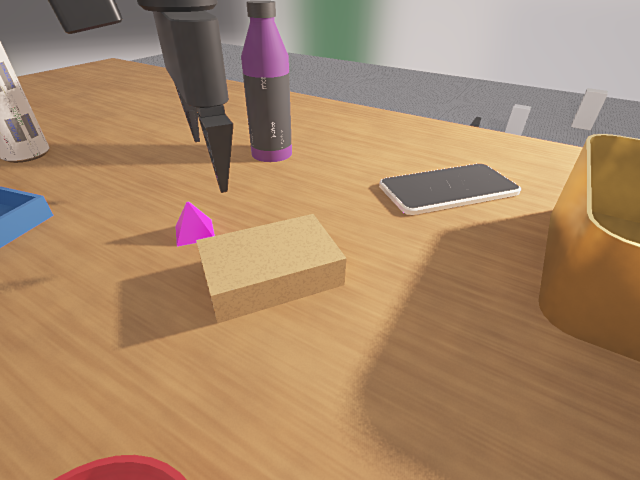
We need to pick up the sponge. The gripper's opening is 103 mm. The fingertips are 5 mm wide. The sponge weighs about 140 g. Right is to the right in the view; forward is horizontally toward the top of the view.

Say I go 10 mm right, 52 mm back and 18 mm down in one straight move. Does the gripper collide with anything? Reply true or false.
false
